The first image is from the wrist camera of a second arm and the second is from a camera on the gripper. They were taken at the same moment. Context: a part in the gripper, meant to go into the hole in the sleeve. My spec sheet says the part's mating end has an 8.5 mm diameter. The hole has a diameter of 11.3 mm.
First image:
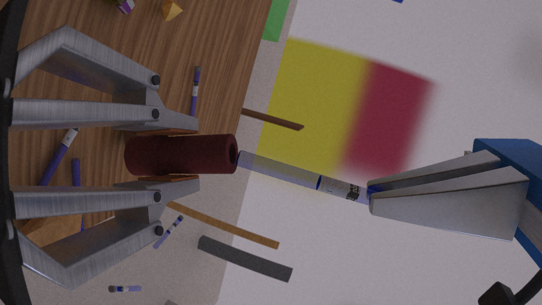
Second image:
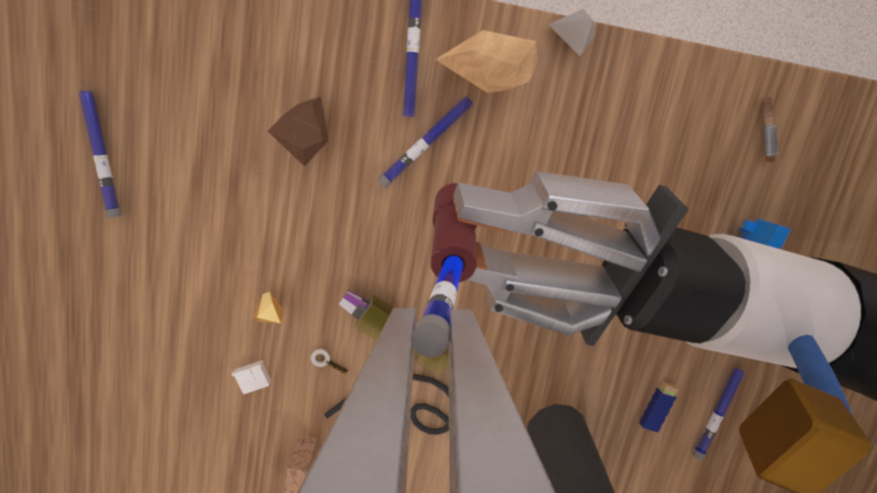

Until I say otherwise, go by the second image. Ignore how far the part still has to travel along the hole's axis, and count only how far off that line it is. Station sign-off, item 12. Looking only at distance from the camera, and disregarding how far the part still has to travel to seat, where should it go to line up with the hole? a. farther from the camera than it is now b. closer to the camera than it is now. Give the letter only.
a

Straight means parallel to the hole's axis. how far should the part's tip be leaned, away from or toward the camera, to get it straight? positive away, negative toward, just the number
-21°

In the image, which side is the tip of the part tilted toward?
Right

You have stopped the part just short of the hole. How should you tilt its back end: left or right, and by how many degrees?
Right, 4°

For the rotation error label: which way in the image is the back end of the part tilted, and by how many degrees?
Left, 4°
